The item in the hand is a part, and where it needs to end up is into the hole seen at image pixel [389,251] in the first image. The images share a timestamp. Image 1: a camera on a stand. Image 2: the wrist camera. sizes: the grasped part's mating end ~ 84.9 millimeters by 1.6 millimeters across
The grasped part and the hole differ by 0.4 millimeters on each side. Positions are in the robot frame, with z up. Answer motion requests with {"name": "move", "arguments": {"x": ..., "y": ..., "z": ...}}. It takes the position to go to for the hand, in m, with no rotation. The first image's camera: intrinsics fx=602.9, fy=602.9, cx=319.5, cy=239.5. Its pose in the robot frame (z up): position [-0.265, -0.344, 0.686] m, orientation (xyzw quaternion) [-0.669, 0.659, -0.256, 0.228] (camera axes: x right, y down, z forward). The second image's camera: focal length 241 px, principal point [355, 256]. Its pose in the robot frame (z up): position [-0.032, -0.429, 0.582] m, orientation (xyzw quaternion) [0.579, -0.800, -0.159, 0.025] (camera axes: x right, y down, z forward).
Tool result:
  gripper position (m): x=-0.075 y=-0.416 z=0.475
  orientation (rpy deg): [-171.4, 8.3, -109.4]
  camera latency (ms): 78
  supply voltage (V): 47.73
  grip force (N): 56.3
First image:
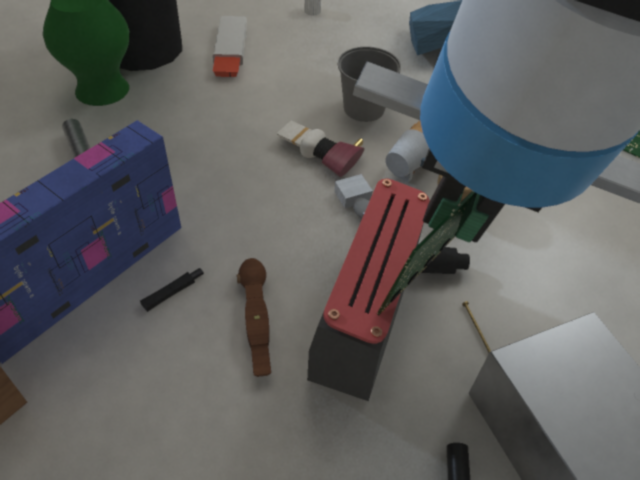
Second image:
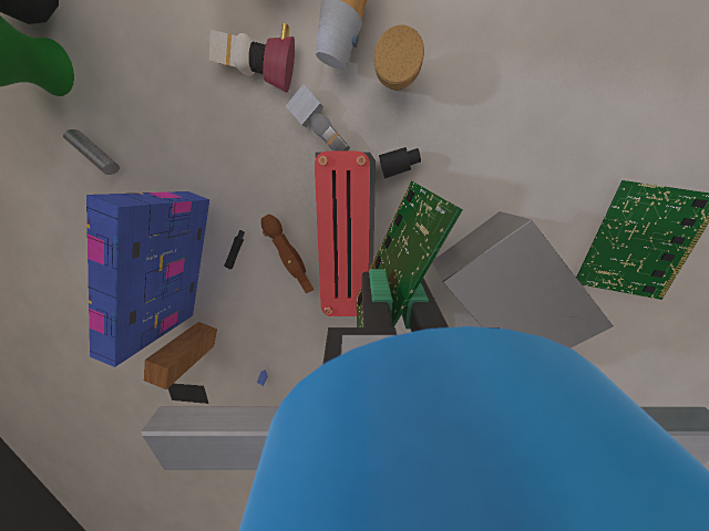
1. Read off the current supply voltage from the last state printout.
47.73 V

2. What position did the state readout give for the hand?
x=-0.075 y=-0.416 z=0.475

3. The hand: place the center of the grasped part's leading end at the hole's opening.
{"name": "move", "arguments": {"x": -0.065, "y": -0.397, "z": 0.473}}

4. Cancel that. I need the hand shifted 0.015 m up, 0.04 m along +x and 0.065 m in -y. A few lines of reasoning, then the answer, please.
Now at x=-0.075 y=-0.416 z=0.475
Move by x=0.040 y=-0.065 z=0.015
x: -0.075 + 0.040 = -0.035
y: -0.416 - 0.065 = -0.481
z: 0.475 + 0.015 = 0.490
Answer: {"name": "move", "arguments": {"x": -0.035, "y": -0.481, "z": 0.490}}
